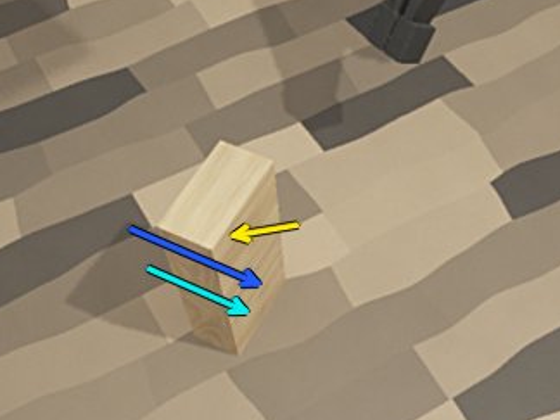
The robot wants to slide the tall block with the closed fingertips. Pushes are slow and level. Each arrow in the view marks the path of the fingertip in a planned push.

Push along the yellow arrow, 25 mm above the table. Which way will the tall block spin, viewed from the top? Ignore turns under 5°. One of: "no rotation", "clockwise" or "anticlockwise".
anticlockwise
